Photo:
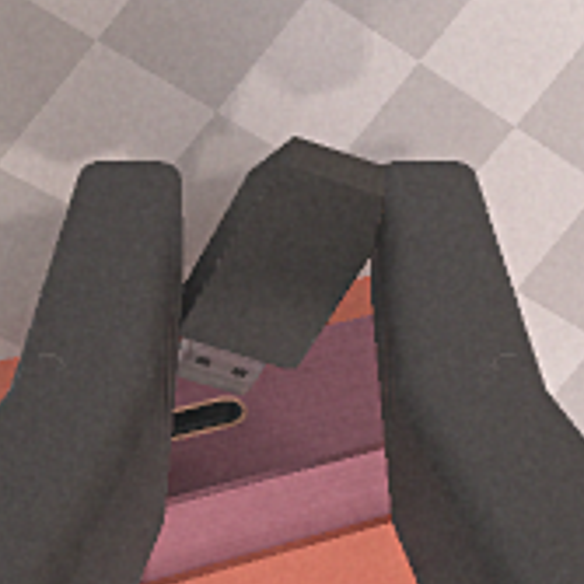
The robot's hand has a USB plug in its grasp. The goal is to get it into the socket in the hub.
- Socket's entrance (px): (197, 419)
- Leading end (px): (209, 376)
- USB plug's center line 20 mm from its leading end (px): (291, 243)
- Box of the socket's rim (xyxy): [151, 400, 242, 438]
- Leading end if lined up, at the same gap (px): (196, 396)
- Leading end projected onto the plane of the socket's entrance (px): (209, 398)
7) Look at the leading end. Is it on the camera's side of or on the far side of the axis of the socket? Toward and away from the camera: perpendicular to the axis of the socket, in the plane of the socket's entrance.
Far side
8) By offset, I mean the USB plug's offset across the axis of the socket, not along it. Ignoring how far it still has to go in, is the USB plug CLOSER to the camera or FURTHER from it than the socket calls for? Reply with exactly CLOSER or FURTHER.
FURTHER
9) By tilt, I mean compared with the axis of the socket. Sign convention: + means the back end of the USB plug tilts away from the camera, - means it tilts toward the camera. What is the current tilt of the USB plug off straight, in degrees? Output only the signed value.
-13
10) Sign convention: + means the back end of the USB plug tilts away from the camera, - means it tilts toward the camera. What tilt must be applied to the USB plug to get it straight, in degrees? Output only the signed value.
+13
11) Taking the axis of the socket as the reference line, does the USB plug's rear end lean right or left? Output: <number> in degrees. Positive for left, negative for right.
-22
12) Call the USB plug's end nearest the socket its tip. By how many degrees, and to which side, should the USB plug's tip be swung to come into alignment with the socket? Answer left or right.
22 degrees, right
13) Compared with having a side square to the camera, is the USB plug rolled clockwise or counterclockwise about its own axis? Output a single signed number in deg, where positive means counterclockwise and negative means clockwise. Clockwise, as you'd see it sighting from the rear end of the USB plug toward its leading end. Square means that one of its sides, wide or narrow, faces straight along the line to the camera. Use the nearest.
22
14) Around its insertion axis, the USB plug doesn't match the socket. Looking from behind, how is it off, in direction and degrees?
Clockwise by 19°
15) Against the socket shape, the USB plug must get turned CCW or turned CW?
CCW
